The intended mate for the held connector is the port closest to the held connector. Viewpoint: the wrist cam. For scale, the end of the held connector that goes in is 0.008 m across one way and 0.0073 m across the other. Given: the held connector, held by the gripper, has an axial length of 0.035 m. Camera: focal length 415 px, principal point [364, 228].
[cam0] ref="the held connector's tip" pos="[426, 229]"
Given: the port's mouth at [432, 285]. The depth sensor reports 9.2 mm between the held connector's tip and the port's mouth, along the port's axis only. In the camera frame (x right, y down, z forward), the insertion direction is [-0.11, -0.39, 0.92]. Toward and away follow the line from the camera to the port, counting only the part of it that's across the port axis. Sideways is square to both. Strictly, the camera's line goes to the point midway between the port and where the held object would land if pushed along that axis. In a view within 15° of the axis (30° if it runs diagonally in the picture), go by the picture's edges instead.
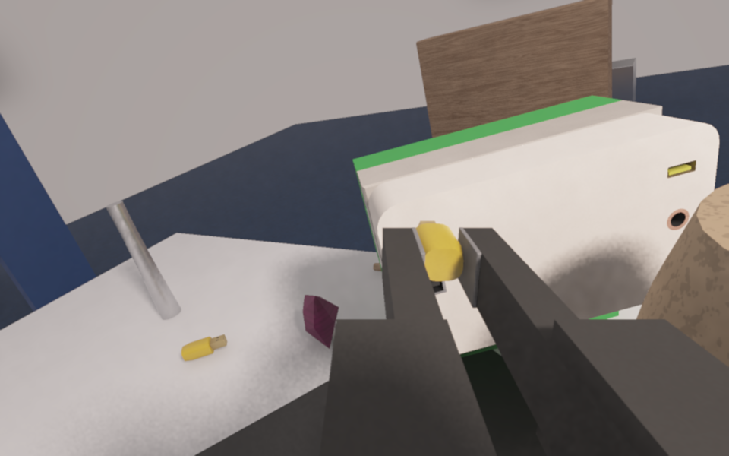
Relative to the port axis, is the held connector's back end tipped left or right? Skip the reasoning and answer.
left
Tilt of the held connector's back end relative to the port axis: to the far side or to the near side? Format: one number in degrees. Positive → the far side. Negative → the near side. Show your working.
If it were straight, the held connector would be seen about 27° from end-on
It's seen about 20° from end-on
Its back end leans 27 - 20 = 7° to the near side, so its tip points to the far side
Answer: -7
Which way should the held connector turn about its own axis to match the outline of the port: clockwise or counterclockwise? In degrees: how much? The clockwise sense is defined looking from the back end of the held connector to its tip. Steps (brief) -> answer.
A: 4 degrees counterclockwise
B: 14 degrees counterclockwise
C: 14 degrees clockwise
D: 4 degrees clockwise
Across its tip, its midline runs from [416, 229] to [437, 229]
Matched to the port, that would run from [416, 231] to [437, 227]
So it's rolled about 14° clockwise
Answer: B
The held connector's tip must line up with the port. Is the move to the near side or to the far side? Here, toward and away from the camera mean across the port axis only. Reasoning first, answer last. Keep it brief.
Tip at [426, 229], port at [432, 285]
Gap along the axis ≈ 9.2 mm
Pushed straight in, it lands at [421, 220]
Its miss has a component of 62.3 px to the near side
Scale that way ≈ 2.05 px/mm
Offset = 62.3 / 2.05 = 30.4 mm
Answer: far side
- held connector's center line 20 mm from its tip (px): [435, 247]
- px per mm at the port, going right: 2.3
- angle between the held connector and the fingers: 0 degrees
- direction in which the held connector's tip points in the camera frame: [0.00, -0.31, 0.95]
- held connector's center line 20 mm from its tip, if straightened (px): [441, 252]
